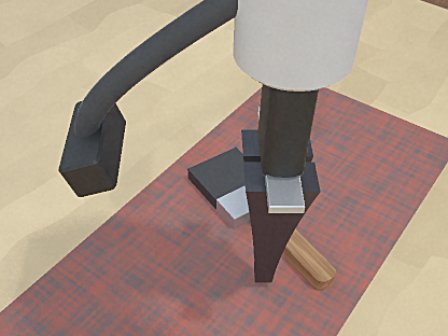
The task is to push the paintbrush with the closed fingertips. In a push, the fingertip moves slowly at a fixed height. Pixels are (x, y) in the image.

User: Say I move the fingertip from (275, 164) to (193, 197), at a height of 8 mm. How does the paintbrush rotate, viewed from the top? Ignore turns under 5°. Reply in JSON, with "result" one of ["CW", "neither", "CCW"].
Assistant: {"result": "CCW"}
